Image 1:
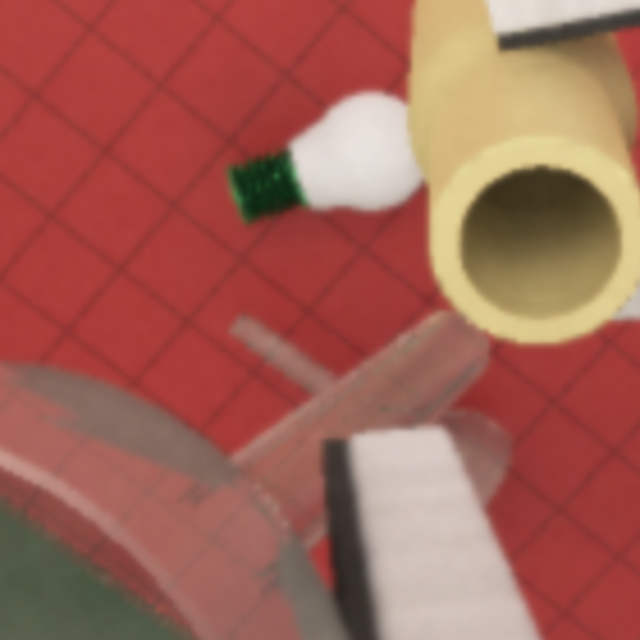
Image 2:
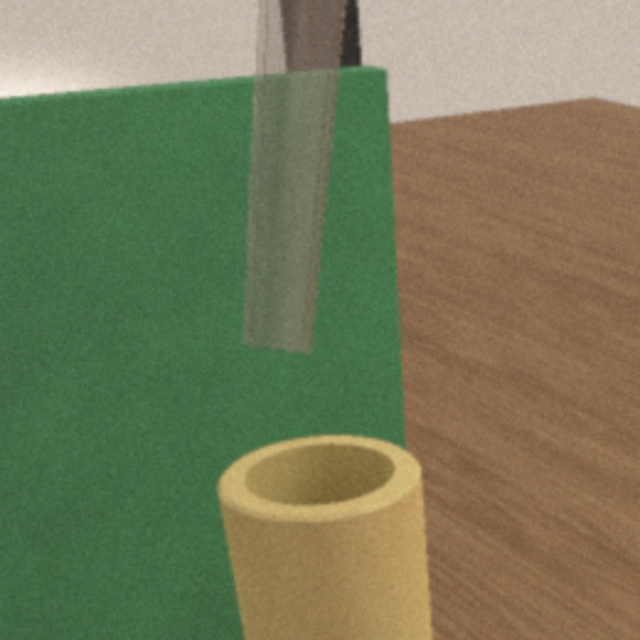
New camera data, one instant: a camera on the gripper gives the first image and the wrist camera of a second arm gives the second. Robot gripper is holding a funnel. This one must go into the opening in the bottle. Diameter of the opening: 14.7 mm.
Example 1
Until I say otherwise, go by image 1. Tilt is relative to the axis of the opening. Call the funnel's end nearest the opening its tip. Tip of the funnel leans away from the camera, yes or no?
Yes

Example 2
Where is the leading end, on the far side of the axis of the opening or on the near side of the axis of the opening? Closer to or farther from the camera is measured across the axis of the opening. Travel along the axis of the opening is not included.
far side

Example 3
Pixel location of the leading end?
[452, 347]

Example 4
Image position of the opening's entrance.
[540, 243]

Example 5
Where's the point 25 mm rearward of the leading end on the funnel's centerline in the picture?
[341, 443]

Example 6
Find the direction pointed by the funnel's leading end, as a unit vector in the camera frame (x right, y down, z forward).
[0.36, -0.23, 0.91]

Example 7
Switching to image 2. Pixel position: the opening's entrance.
[320, 472]

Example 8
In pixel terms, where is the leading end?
[276, 349]

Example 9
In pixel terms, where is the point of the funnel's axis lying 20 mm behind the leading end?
[292, 140]

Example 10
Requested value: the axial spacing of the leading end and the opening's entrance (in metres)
0.010 m

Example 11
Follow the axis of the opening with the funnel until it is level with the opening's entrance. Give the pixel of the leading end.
[289, 439]

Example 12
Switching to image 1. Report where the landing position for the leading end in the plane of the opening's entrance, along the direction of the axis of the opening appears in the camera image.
[452, 305]
